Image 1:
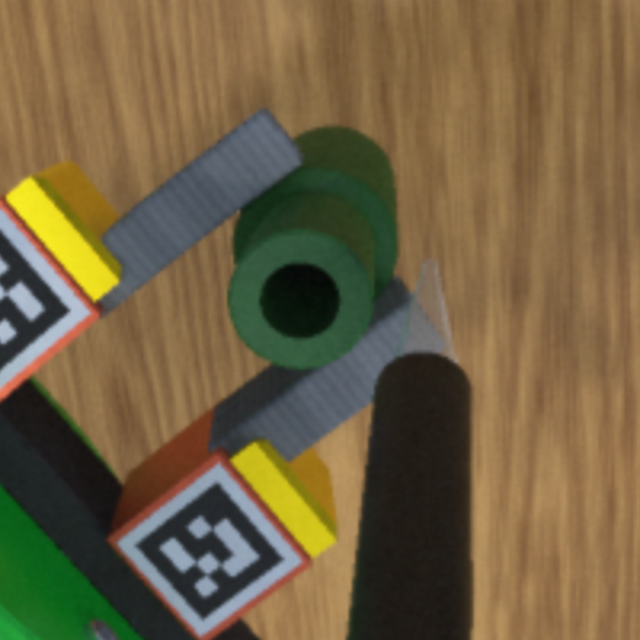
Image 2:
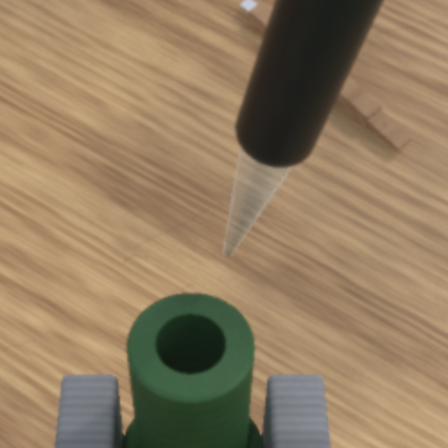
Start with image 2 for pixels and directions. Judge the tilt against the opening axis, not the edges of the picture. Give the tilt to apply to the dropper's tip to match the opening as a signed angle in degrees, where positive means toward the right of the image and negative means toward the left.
+9°

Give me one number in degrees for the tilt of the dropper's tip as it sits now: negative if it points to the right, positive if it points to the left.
+9°

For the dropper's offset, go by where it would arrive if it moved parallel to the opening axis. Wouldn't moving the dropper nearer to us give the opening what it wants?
Yes

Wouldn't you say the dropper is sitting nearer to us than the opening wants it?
No

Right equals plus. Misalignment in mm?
4.0 mm

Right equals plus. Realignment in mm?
-4.0 mm

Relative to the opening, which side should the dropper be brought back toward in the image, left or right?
Left

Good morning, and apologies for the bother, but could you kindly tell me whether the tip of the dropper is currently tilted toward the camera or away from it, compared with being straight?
Away
